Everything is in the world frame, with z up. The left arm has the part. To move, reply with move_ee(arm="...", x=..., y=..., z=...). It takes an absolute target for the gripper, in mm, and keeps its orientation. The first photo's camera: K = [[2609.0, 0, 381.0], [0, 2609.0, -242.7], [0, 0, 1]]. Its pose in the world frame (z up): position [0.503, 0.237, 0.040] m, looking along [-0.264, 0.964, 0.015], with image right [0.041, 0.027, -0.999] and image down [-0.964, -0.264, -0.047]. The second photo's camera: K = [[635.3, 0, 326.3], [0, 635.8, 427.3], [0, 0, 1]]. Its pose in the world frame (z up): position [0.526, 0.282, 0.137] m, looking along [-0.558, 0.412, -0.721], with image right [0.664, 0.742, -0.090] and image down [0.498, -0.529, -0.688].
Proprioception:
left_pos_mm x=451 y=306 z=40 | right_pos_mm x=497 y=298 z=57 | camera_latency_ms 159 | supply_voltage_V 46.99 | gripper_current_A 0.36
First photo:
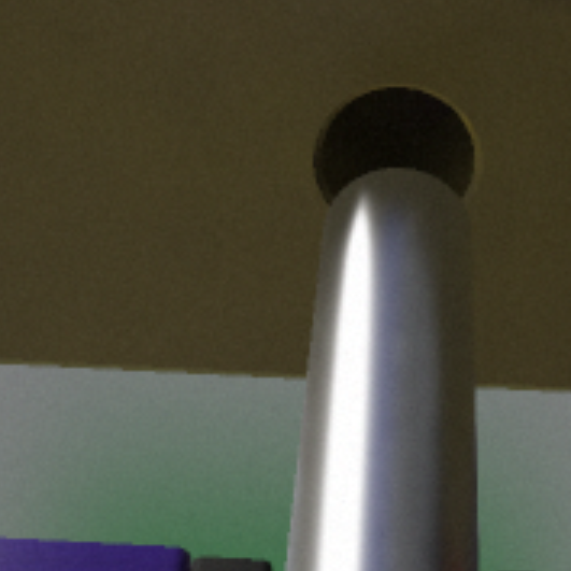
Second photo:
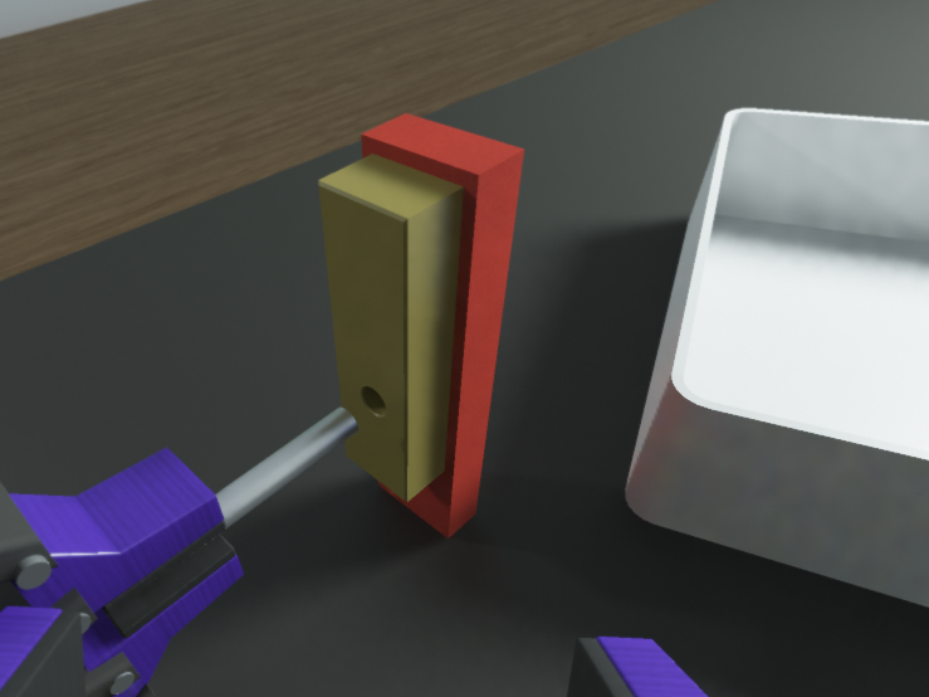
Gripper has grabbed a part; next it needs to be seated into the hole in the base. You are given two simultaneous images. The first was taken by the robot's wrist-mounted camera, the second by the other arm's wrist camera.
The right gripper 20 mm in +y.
move_ee(arm="right", x=497, y=318, z=57)
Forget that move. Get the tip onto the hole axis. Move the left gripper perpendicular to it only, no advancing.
move_ee(arm="left", x=451, y=306, z=40)
